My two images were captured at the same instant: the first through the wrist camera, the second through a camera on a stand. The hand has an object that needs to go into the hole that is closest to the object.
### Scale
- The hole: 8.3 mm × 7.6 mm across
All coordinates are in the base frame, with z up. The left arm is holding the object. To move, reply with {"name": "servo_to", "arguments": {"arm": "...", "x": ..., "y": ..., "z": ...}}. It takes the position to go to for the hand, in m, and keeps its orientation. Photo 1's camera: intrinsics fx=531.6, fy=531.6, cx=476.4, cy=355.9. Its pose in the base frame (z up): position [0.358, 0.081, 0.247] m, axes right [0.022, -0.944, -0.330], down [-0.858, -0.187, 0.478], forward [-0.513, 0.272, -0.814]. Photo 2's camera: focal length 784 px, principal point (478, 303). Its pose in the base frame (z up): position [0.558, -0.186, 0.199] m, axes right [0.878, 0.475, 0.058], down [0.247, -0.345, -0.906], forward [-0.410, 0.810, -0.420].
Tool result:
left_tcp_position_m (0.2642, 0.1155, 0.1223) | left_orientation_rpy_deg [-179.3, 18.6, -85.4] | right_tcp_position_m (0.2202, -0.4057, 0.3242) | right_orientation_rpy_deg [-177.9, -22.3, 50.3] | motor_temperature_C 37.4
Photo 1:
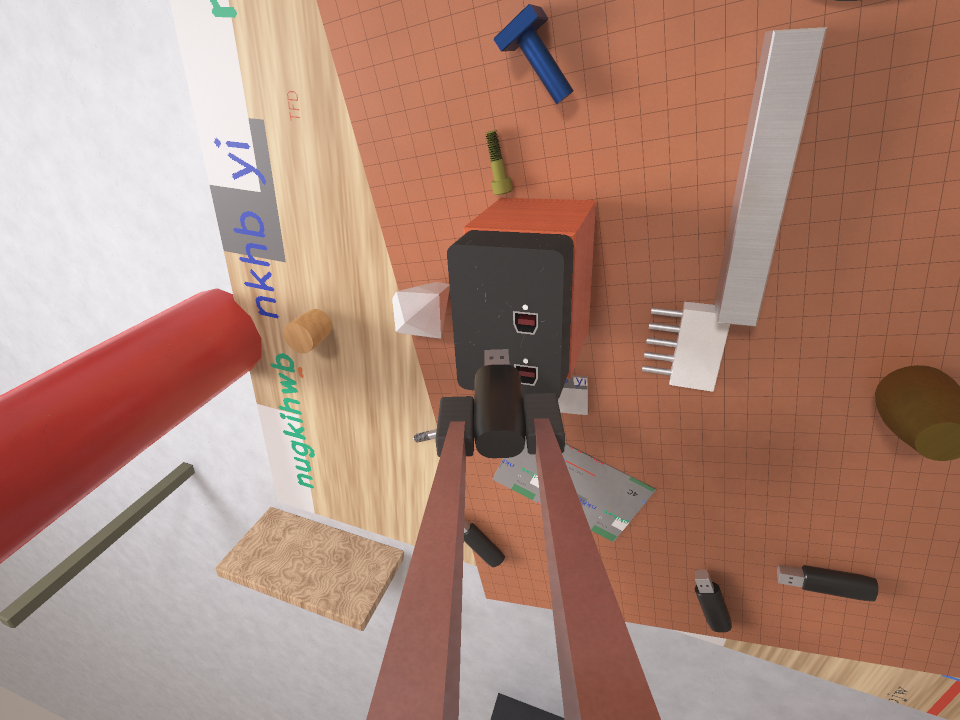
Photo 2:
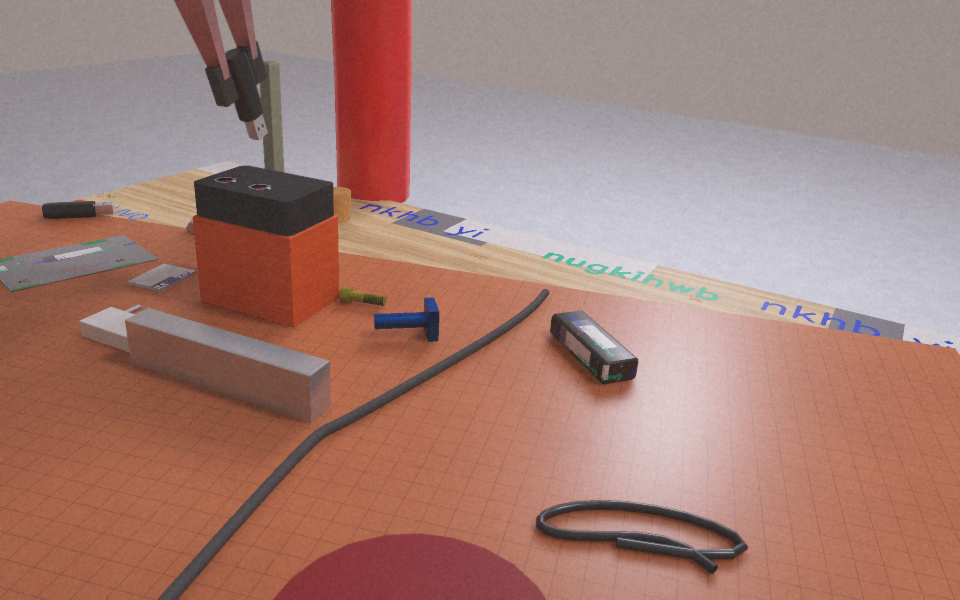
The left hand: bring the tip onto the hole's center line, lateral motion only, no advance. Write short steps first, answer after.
Now at (0.2642, 0.1155, 0.1223)
Move by (0.0014, -0.0031, 0.0000)
x: 0.2642 + 0.0014 = 0.2656
y: 0.1155 - 0.0031 = 0.1124
z: 0.1223 + 0.0000 = 0.1223
Final answer: {"name": "servo_to", "arguments": {"arm": "left", "x": 0.2656, "y": 0.1124, "z": 0.1223}}

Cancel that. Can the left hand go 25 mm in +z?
{"name": "servo_to", "arguments": {"arm": "left", "x": 0.2642, "y": 0.1155, "z": 0.1473}}
